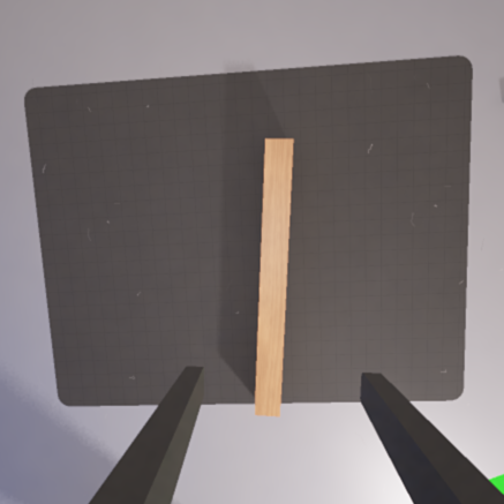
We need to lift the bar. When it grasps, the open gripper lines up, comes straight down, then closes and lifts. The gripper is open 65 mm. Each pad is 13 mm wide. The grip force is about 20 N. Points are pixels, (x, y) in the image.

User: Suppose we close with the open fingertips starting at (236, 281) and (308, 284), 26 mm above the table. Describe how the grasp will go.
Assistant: It's held firmly, and lifts cleanly.
